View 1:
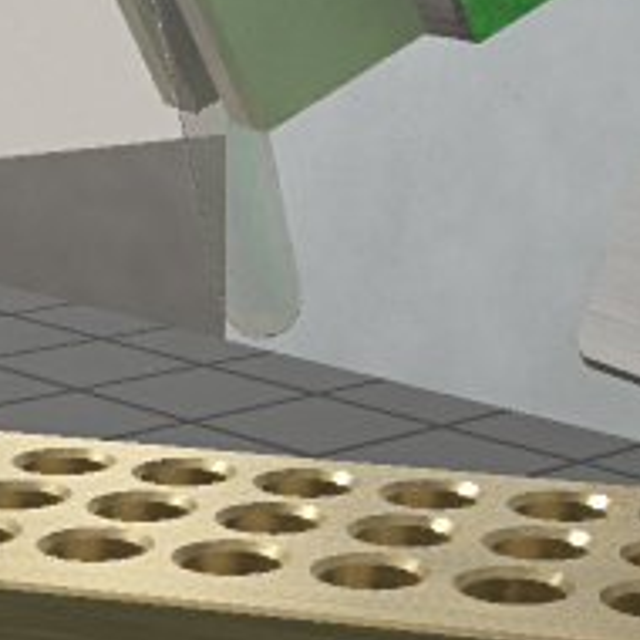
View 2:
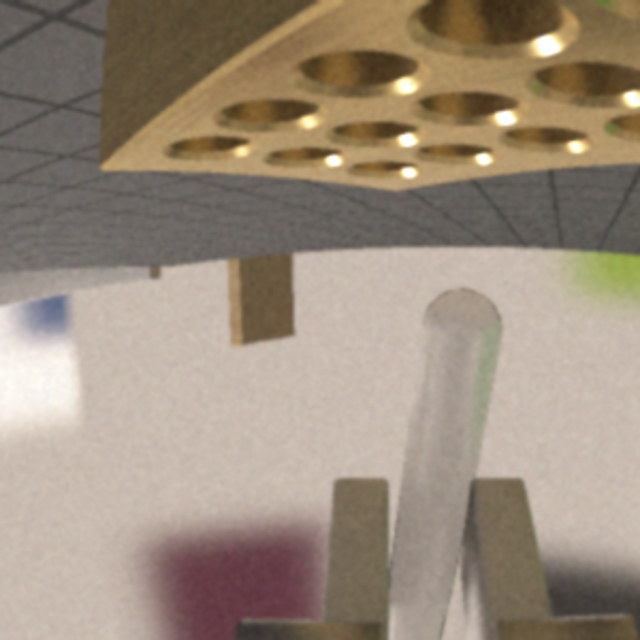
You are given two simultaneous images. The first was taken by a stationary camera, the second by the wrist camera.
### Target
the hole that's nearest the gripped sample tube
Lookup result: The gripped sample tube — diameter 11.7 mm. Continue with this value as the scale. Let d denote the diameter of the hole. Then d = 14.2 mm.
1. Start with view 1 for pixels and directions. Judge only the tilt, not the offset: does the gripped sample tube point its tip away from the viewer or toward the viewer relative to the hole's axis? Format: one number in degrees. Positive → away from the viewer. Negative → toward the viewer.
-1

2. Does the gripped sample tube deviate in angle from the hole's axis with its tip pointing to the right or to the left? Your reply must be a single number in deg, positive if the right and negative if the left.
13

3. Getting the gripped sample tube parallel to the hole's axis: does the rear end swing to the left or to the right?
right

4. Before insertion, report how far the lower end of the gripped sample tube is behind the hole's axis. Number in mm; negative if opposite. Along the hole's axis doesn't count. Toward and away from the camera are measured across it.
0
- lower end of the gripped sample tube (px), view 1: (269, 336)
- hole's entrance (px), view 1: (270, 517)
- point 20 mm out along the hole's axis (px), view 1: (271, 384)
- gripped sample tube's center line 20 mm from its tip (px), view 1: (239, 196)
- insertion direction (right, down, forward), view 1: [-0.02, 0.93, 0.37]
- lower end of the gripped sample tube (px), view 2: (467, 290)
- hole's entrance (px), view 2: (469, 110)
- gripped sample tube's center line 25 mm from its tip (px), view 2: (443, 447)
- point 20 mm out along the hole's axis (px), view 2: (470, 242)
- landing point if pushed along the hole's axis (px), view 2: (466, 110)
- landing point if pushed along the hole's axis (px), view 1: (268, 517)
